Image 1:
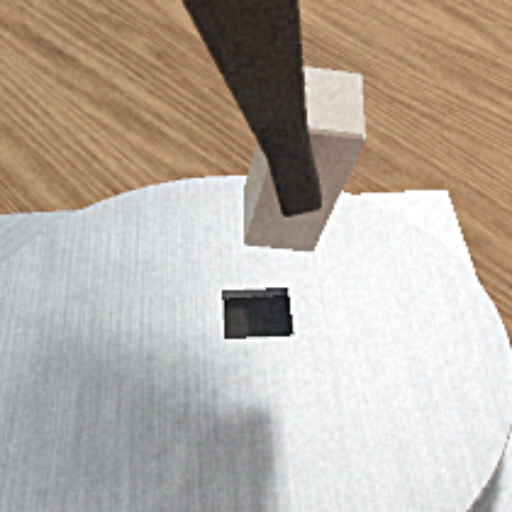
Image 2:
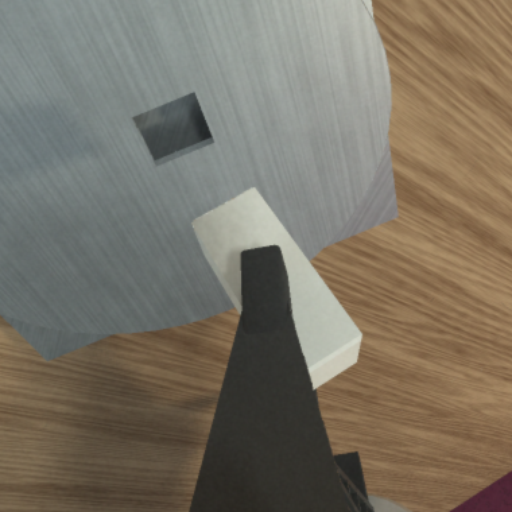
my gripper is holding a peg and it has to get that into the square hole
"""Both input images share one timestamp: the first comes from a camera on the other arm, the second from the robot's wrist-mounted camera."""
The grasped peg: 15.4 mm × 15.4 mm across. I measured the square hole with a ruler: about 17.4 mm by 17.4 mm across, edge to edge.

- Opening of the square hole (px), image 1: (257, 312)
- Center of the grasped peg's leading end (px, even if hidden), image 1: (277, 221)
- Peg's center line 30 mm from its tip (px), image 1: (312, 127)
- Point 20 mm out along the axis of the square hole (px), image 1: (257, 252)
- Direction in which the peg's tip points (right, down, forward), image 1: [-0.15, 0.40, 0.90]
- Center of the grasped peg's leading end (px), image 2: (226, 220)
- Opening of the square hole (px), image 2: (174, 130)
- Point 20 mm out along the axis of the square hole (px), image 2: (190, 176)
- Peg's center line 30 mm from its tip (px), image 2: (303, 335)
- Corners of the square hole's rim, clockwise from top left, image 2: (131, 117), (194, 91), (214, 142), (156, 166)
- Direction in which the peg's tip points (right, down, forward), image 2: [-0.47, -0.68, 0.57]
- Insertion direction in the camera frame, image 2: [-0.24, -0.58, 0.78]
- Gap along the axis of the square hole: 3.3 cm
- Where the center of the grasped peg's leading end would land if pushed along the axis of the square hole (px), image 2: (195, 138)
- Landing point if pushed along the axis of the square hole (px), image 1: (275, 325)
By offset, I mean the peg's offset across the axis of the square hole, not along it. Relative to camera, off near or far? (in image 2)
Far
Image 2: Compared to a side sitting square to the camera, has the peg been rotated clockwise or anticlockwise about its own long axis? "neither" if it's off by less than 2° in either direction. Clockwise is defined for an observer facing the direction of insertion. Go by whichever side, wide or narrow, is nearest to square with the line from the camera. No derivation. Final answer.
Clockwise
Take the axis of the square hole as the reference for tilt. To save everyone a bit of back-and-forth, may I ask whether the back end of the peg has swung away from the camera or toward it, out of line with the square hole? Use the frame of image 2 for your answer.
Away
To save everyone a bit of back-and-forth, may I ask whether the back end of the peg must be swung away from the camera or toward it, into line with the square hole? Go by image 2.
Toward
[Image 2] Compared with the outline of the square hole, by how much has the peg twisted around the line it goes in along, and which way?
Clockwise, 3°.
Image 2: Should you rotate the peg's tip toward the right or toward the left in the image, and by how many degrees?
Toward the right, 11°
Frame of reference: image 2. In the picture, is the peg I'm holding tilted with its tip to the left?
Yes
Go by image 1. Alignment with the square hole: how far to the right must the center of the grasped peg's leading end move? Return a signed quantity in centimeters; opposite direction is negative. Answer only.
-0.5
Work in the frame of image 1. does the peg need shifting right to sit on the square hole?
no
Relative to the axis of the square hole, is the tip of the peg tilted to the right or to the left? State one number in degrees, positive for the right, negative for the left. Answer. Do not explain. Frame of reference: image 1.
-12
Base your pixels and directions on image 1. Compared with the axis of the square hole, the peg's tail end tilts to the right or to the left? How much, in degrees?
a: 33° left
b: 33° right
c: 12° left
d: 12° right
d
